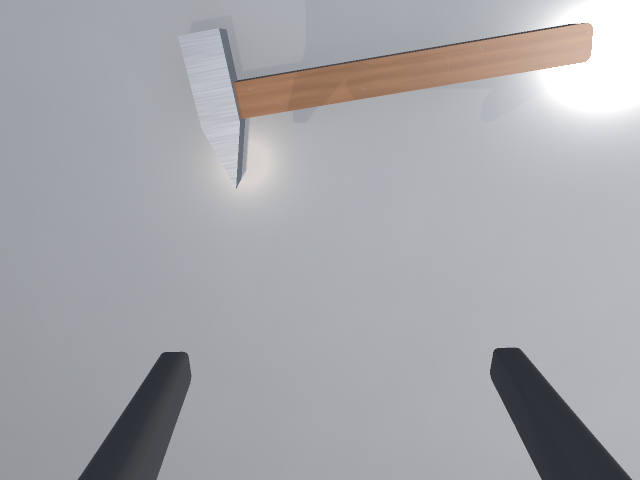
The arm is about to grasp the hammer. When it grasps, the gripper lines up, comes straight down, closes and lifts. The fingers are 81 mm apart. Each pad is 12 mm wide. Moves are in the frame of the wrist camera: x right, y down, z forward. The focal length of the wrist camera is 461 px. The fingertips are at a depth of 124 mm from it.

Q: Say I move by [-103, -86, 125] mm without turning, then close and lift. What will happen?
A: A finger hits the hammer on the way in.

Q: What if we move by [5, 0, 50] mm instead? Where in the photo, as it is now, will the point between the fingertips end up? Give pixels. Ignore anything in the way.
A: [348, 328]

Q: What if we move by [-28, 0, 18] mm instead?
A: [248, 348]

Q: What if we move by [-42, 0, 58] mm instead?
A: [227, 324]

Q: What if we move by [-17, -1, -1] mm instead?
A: [277, 361]

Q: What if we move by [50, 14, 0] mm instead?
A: [526, 416]

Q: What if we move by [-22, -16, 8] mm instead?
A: [264, 300]

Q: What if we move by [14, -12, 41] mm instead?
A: [375, 300]

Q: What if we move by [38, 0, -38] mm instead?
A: [553, 418]
